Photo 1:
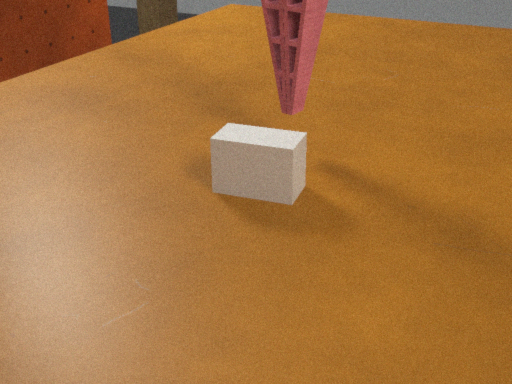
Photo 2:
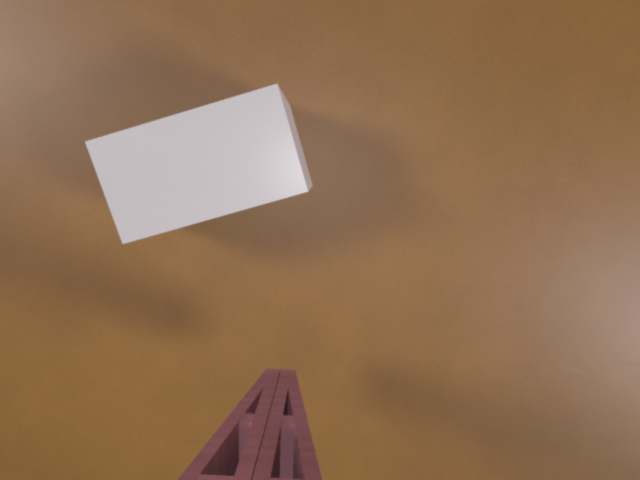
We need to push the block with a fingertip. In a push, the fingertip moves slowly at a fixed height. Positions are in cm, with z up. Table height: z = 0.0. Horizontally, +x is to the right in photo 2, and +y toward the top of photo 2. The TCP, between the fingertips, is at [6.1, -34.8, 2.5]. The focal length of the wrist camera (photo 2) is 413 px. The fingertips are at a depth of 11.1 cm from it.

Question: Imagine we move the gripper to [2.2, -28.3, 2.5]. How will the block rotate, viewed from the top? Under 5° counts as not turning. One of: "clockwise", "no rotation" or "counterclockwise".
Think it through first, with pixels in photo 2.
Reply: The push goes from [280, 389] to [118, 141].
In photo 2, it goes mostly up.
The center of mass is at [215, 166]. Projected to the push's height, it's at [206, 166].
The push's line passes left of the center of mass.
Pushing up, left of the center of mass, turns it clockwise.
Answer: clockwise
